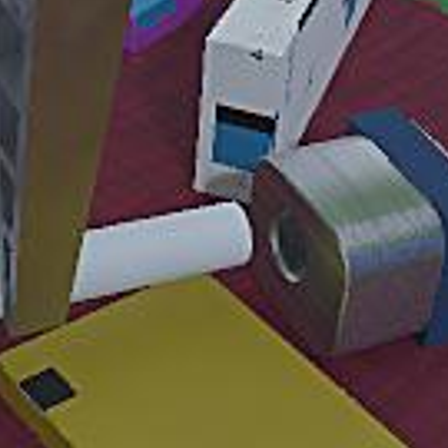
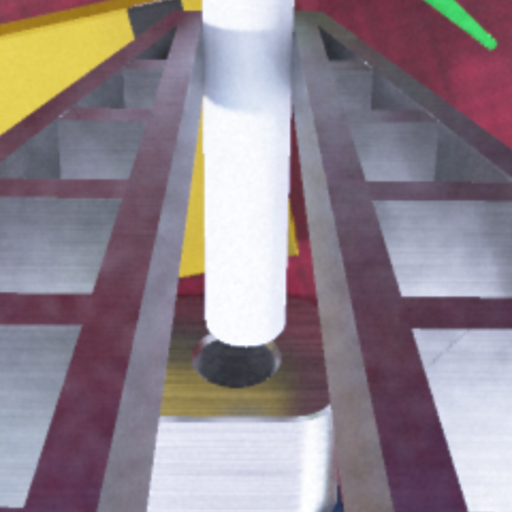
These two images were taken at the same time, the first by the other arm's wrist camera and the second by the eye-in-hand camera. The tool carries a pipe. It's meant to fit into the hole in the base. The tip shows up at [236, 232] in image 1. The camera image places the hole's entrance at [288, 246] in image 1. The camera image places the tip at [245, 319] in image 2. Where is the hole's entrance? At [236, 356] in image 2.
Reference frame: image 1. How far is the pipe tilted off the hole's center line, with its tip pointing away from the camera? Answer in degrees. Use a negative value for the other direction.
+1
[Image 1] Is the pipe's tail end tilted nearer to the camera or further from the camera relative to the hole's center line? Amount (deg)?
1 degree nearer
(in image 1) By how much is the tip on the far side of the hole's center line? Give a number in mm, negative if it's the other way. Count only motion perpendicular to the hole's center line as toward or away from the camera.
-2.7
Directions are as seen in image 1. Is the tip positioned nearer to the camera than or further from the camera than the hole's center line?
nearer
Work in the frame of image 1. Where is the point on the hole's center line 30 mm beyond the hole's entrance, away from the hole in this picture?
[154, 280]
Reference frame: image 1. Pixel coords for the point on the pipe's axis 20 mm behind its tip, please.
[144, 252]
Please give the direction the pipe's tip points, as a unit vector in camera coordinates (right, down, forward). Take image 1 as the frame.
[0.95, -0.17, 0.28]
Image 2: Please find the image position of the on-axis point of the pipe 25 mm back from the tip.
[246, 182]
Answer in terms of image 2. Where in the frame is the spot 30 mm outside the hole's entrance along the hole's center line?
[236, 201]
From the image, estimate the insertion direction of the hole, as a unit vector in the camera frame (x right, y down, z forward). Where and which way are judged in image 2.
[0.00, 0.95, 0.32]
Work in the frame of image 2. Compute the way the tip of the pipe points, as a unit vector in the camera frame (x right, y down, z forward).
[0.00, 0.93, 0.36]
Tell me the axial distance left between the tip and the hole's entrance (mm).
11.7
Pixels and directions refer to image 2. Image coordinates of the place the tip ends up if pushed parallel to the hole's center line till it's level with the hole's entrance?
[245, 379]
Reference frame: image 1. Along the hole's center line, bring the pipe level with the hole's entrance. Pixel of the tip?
[288, 219]
